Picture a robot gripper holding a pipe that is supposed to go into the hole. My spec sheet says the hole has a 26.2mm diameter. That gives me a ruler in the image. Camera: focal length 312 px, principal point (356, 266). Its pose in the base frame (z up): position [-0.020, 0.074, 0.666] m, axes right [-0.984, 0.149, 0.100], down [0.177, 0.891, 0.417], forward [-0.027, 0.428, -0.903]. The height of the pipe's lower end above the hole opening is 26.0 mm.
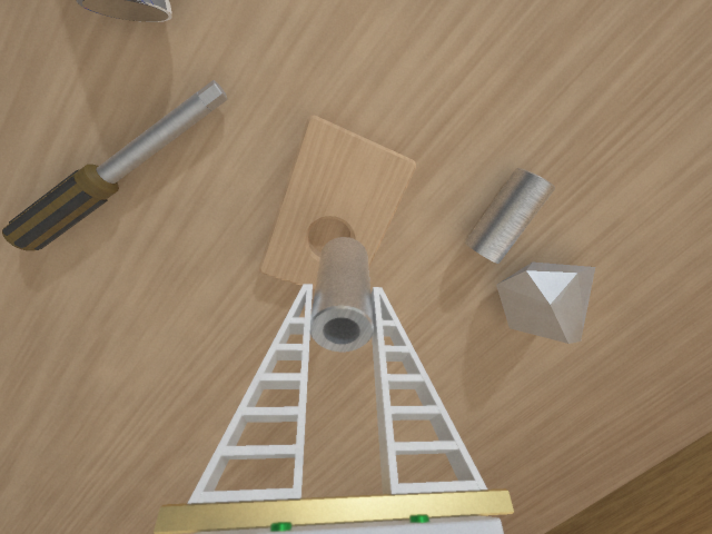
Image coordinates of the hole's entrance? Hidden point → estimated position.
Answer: (330, 240)
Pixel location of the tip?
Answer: (344, 257)
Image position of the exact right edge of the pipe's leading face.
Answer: (367, 256)
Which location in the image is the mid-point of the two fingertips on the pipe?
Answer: (342, 292)
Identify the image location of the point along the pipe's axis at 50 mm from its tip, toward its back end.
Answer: (341, 326)
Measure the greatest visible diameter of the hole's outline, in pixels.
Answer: 44 px
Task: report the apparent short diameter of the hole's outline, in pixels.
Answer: 41 px
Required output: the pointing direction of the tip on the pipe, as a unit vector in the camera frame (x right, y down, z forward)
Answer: [-0.01, -0.56, 0.83]
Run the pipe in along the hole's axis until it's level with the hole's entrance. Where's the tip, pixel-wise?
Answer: (341, 240)
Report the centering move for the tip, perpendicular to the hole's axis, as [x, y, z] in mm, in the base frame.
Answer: [6.5, -1.3, 0.0]
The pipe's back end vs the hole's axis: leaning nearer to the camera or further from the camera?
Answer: Further
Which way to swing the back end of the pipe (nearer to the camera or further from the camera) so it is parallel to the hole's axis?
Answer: Nearer
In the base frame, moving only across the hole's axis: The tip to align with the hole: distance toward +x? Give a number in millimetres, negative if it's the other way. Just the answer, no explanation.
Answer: 6.5
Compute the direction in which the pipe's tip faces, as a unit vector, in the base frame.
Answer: [-0.11, -0.15, -0.98]
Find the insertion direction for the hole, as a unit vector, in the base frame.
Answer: [0.00, 0.00, -1.00]
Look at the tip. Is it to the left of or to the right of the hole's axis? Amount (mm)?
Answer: Right, 6.6 mm
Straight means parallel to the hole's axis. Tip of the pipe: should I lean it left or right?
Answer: Left.
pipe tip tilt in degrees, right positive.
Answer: 6
